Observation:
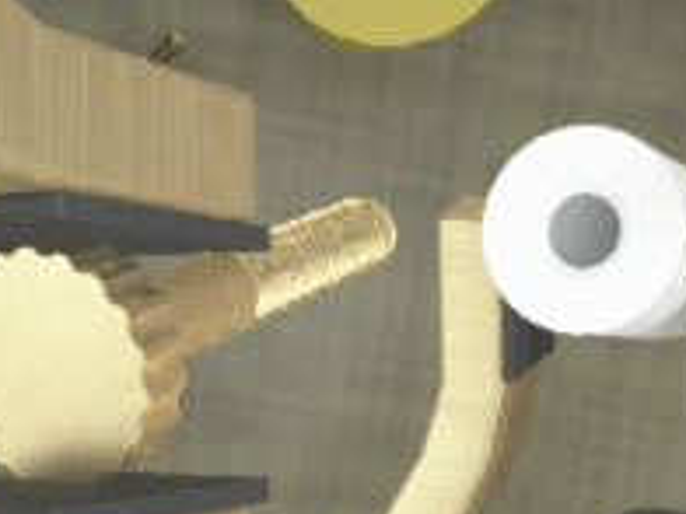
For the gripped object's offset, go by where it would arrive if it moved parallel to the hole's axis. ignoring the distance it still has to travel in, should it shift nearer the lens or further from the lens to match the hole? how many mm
nearer the lens, 6.7 mm

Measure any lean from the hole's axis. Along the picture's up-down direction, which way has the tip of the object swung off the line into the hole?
Upward

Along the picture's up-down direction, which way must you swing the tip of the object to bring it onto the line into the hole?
Downward

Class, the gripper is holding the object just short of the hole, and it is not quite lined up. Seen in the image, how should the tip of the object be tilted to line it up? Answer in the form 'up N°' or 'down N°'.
down 15°

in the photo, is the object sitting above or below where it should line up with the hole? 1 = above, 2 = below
2
